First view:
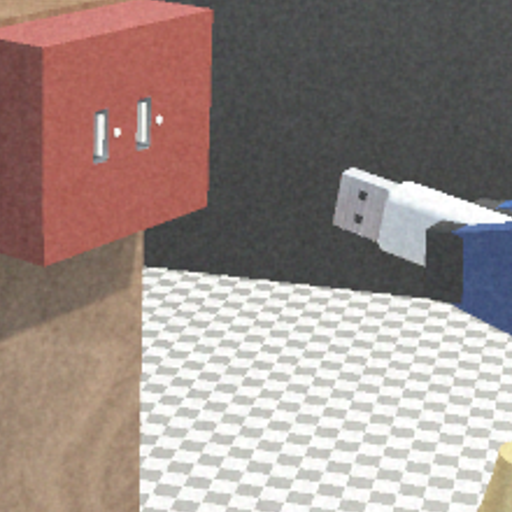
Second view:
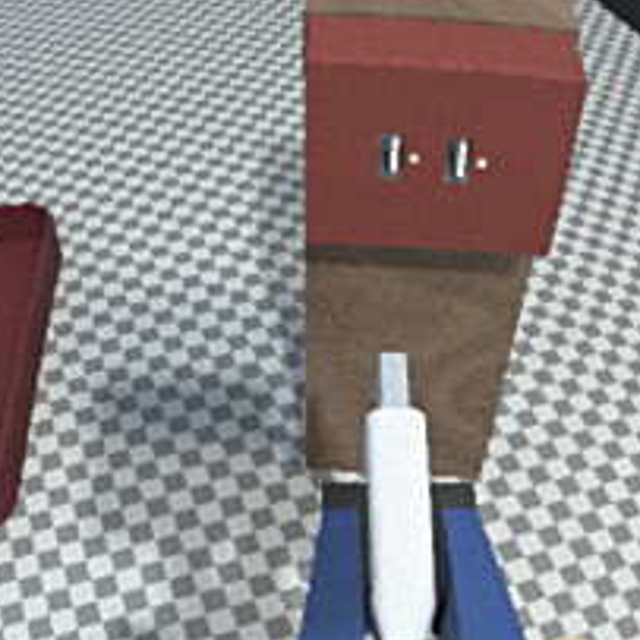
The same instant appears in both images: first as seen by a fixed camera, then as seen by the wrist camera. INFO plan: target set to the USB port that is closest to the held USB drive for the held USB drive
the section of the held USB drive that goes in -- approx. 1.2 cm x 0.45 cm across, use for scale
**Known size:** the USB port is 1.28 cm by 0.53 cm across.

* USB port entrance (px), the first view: (101, 136)
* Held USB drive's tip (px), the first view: (342, 195)
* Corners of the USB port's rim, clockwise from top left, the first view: (93, 112), (108, 108), (108, 160), (93, 164)
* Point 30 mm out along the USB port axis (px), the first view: (202, 160)
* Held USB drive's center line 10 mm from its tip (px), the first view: (384, 211)
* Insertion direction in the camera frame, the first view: [-0.75, -0.19, 0.63]
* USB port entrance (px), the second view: (390, 157)
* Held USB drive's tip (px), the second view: (390, 370)
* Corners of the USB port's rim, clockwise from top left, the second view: (380, 133), (403, 134), (400, 179), (377, 178)
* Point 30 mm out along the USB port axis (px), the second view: (390, 238)
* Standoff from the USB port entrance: 66.4 mm
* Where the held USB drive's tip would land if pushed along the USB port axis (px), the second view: (392, 159)
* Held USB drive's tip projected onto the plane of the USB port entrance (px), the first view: (102, 138)
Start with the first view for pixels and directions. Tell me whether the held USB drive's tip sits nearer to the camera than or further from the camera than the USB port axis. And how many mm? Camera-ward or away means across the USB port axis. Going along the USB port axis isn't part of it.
0.6 mm further
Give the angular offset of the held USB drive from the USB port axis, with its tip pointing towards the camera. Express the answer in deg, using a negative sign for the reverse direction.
6
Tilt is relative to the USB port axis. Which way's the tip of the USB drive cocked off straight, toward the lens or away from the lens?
Toward
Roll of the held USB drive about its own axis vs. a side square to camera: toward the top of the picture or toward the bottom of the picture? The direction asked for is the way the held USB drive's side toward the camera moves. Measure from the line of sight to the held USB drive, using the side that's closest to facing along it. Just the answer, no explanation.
Down
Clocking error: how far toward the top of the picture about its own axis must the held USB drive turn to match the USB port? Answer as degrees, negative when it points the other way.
0
